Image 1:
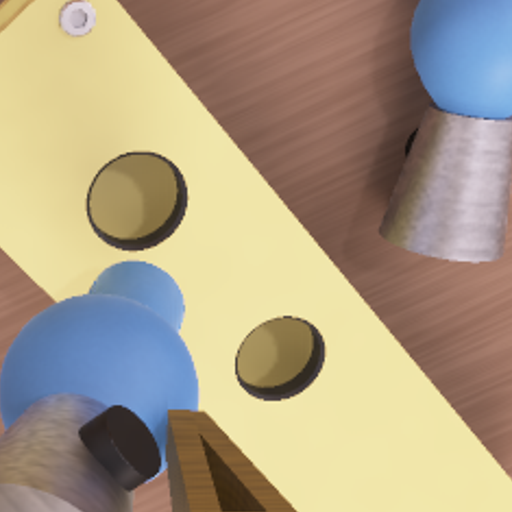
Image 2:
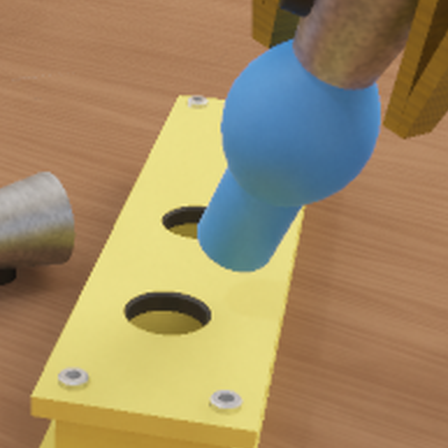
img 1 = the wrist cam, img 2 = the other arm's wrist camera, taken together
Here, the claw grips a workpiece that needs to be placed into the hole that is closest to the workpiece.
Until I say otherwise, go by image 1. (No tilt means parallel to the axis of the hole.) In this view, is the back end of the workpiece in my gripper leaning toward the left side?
Yes
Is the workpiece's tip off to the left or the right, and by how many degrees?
The right, 23°
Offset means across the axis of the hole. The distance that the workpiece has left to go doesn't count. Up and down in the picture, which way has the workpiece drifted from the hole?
Down
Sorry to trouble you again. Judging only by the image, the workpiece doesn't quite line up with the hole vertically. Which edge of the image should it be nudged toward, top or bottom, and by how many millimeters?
Top, 11.5 mm
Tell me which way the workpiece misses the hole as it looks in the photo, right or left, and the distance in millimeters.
Left, 2.2 millimeters
